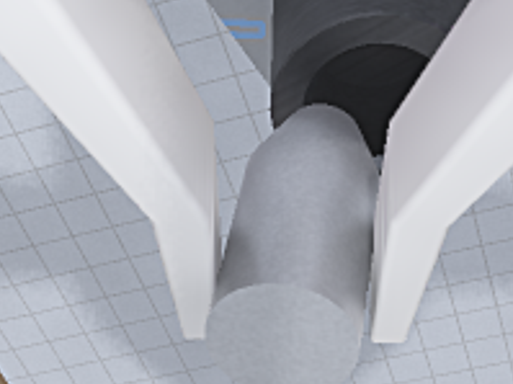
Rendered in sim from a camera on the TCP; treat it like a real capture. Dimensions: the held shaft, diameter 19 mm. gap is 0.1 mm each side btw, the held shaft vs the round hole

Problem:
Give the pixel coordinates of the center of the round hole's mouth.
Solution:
(377, 108)

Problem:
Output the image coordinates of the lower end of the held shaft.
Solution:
(322, 137)

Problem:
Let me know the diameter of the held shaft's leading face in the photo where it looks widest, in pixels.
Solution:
77 px

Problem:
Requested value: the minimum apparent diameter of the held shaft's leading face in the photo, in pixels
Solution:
64 px

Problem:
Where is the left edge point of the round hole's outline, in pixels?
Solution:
(311, 112)

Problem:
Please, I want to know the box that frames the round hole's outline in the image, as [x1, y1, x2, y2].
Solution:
[312, 51, 442, 161]

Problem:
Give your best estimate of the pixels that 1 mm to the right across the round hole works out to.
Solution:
6.9

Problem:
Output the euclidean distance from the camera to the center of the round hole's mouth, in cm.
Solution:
19.6 cm

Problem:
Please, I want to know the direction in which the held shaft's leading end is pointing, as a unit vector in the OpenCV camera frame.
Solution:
[0.15, -0.73, 0.66]

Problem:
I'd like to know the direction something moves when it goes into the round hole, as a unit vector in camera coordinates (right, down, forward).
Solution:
[0.02, -0.75, 0.66]

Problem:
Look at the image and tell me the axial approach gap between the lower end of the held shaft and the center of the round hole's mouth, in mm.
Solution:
7.6 mm

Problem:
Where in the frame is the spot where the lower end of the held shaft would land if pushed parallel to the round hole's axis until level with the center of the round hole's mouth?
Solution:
(321, 106)

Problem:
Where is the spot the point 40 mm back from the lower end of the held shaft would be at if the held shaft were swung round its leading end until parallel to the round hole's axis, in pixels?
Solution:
(325, 335)

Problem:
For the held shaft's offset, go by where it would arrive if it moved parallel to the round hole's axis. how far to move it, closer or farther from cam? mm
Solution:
farther, 1.1 mm

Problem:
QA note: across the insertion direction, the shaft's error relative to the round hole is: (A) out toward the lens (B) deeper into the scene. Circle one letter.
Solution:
A

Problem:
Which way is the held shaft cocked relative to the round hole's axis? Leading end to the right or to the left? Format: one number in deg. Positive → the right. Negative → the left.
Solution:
7.1

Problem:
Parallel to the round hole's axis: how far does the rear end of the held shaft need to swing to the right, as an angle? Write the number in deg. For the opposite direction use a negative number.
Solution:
7.1
